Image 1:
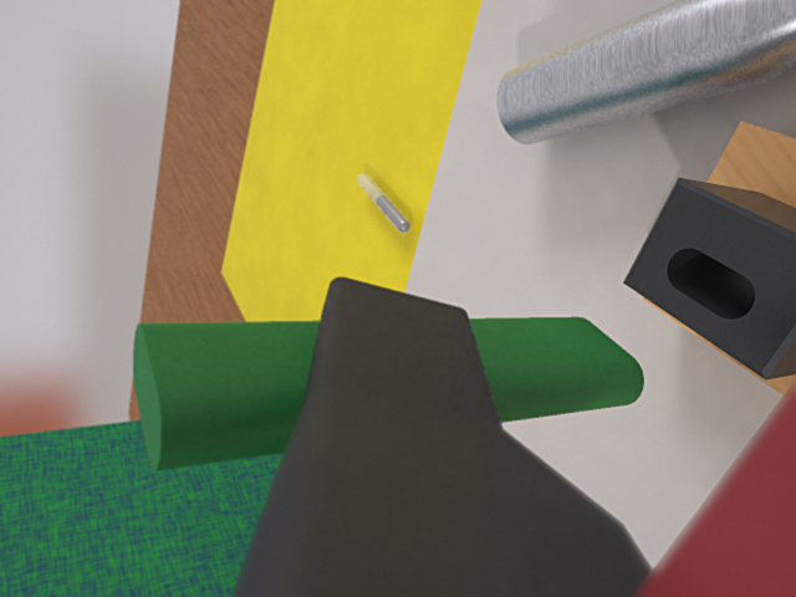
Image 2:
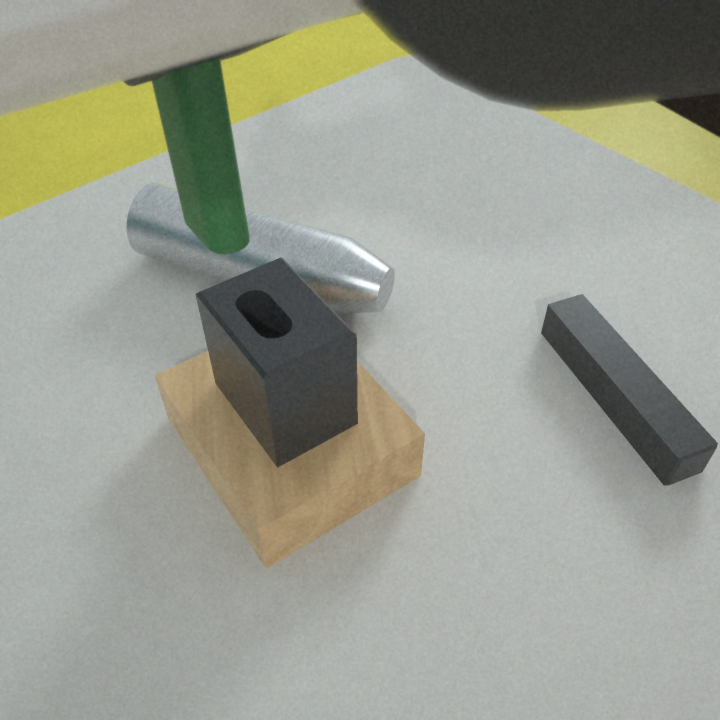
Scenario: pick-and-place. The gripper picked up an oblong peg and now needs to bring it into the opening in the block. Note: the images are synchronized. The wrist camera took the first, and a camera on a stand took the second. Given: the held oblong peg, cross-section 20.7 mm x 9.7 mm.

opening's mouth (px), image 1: [708, 282]
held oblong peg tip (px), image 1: [598, 359]
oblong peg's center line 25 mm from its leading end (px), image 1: [496, 366]
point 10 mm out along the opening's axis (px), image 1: [683, 282]
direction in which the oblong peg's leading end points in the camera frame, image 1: [0.85, 0.01, 0.53]
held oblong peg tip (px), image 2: [216, 229]
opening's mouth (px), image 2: [263, 313]
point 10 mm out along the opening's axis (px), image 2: [259, 286]
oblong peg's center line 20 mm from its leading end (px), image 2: [200, 148]
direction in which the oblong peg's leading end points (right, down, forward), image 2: [0.03, 0.70, 0.71]
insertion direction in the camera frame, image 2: [0.01, 0.68, 0.73]
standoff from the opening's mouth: 38.9 mm
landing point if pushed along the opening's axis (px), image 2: [238, 348]
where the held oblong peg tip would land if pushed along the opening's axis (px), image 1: [710, 346]
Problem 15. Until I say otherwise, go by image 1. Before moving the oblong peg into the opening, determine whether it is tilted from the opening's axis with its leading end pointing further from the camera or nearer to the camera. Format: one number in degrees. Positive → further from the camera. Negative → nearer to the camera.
-2
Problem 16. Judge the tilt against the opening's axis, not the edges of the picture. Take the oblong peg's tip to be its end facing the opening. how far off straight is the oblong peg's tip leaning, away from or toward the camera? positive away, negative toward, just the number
-2°
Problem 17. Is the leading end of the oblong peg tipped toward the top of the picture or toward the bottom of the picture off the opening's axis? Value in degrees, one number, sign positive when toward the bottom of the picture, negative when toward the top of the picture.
+1
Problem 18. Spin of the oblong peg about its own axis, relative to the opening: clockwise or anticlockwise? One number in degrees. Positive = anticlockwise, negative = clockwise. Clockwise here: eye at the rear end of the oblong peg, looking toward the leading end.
0
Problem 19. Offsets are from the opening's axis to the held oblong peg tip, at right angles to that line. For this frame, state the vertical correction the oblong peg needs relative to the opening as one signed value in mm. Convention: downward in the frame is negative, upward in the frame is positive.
+14.3 mm
